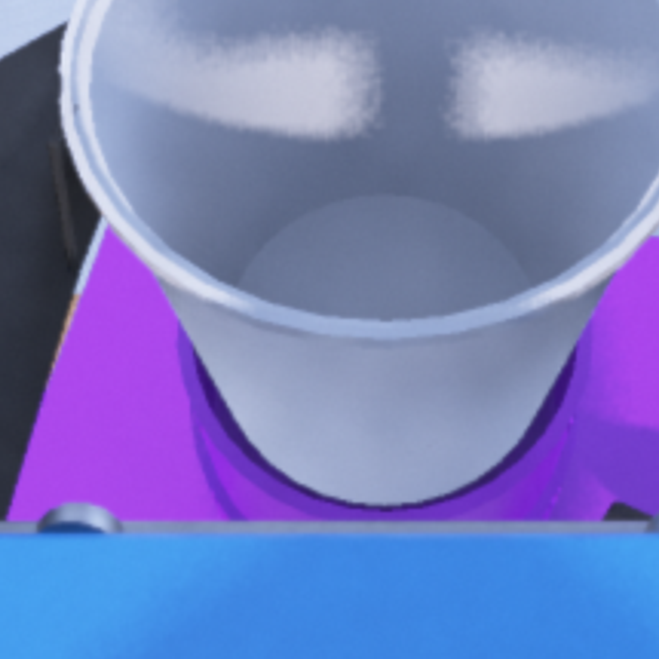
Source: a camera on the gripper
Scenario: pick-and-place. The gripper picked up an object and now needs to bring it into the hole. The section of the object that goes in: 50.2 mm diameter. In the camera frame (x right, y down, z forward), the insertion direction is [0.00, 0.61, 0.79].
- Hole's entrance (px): (384, 311)
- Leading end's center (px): (384, 334)
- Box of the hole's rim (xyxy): [193, 151, 577, 510]
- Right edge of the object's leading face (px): (549, 334)
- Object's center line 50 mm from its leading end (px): (384, 149)
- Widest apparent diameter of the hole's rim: 386 px
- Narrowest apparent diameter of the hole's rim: 357 px
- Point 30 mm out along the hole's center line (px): (385, 212)
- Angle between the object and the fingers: 66 degrees
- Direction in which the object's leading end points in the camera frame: [0.00, 0.61, 0.79]
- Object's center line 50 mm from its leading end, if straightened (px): (384, 151)
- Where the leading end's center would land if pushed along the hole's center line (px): (384, 335)
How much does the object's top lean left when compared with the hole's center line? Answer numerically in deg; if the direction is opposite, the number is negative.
0
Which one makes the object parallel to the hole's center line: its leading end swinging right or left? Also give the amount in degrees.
0 degrees
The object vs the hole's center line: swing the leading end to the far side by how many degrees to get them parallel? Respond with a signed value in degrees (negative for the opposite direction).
0
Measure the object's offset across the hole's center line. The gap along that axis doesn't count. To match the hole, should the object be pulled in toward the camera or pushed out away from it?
Pushed out
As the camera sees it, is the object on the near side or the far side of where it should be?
the near side
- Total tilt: 0 degrees
